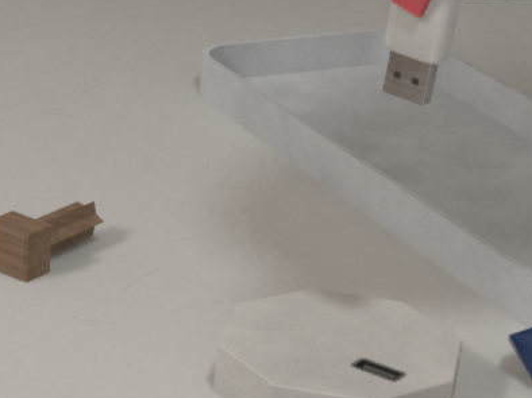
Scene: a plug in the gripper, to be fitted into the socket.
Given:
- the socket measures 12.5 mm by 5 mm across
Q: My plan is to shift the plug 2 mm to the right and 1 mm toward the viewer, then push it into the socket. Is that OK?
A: Not yet. Tilt the plug's top 4 degrees to the left, pivoting on its bottom. Then make that move, and slide it straight in.
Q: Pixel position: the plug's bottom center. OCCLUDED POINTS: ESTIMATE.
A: (406, 97)
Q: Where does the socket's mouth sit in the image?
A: (378, 369)
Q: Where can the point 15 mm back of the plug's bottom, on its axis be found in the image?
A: (417, 42)
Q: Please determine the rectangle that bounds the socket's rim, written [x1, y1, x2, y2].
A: [353, 359, 402, 380]
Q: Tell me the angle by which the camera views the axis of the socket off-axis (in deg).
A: 63
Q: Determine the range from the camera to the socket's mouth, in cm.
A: 54.5 cm
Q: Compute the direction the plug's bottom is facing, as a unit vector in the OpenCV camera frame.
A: [-0.13, 0.88, 0.45]
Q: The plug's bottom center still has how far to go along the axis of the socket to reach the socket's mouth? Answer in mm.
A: 78 mm
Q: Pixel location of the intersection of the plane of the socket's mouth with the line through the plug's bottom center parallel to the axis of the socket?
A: (372, 368)
